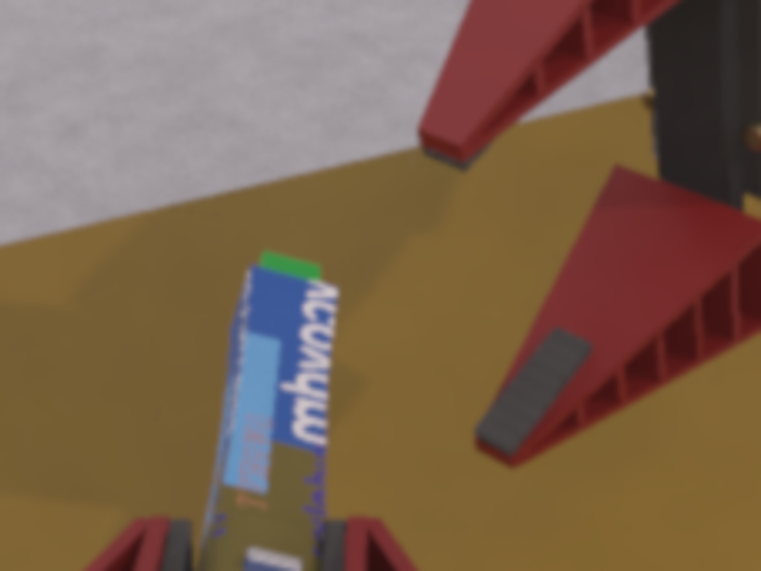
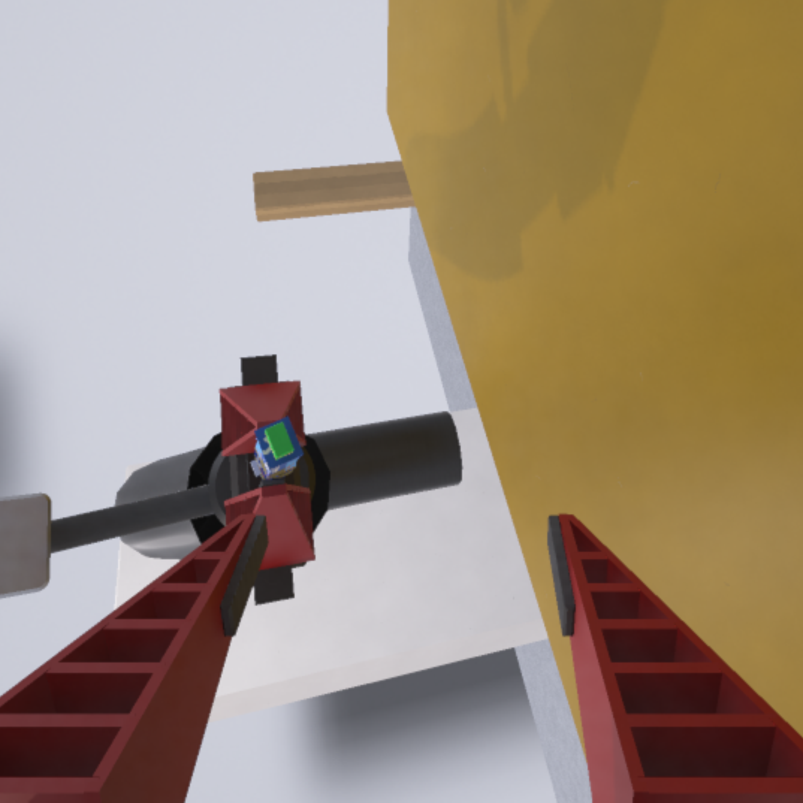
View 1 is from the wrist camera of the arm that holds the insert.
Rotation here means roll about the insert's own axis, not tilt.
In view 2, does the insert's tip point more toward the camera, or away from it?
Toward

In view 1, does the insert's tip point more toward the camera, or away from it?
Away

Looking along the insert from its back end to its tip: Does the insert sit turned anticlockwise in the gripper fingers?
No
